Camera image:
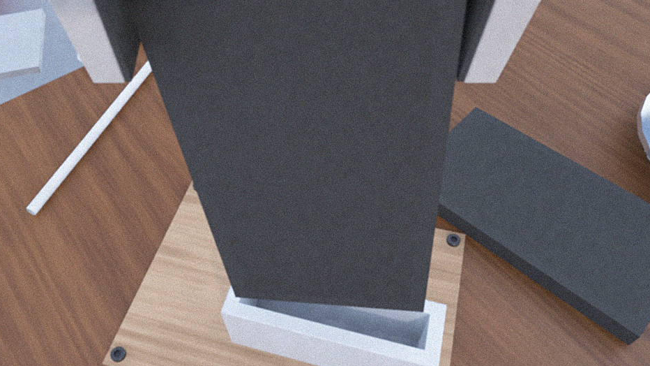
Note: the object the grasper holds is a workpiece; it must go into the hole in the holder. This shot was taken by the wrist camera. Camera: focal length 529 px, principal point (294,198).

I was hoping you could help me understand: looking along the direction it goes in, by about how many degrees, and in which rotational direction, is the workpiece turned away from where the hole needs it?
8° counterclockwise

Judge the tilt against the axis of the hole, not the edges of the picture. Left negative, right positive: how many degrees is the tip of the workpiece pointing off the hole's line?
5°

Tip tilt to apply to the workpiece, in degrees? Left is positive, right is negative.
+5°

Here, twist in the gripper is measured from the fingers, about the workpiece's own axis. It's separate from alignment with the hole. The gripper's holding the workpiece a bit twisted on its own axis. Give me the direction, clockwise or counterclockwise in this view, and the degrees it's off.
Clockwise, 9°

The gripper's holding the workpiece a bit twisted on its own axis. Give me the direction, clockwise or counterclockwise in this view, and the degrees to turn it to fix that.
Counterclockwise, 9°

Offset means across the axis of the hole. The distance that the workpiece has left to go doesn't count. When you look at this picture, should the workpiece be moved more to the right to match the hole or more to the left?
right

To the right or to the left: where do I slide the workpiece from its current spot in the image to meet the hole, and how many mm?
To the right, 2.1 mm

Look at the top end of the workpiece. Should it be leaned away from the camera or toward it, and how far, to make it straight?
Toward the camera, 6 degrees

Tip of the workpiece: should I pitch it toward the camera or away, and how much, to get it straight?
Away, 6°

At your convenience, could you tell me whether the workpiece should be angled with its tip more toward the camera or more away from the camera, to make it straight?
Away
